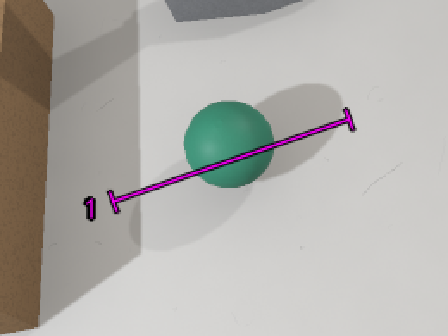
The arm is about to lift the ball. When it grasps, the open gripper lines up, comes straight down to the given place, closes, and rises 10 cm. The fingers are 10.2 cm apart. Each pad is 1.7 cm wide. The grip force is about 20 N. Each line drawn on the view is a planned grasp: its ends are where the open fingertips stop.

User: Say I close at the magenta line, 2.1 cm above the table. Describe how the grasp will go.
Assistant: It's held firmly, and lifts cleanly.
